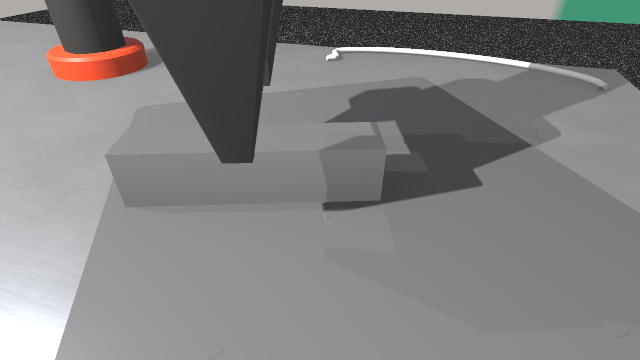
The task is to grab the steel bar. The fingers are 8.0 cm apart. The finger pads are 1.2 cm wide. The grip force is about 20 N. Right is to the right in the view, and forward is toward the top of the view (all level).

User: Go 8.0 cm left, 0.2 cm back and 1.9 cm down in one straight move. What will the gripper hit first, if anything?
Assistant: Nothing
